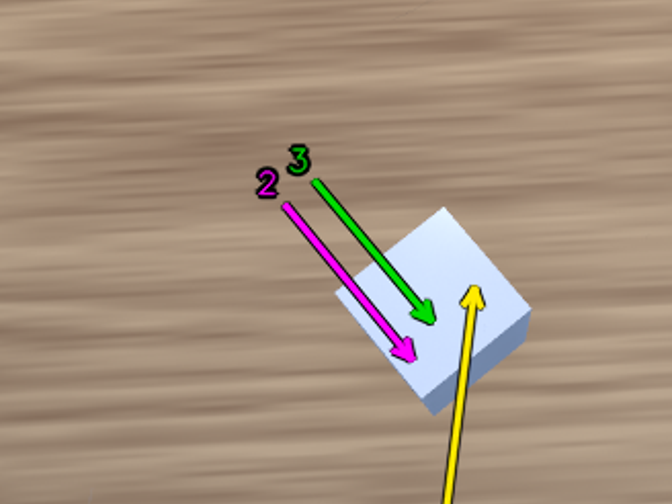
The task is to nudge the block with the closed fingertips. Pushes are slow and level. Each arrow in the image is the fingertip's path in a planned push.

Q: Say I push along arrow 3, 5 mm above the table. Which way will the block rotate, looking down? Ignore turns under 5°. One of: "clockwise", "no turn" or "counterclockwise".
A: no turn
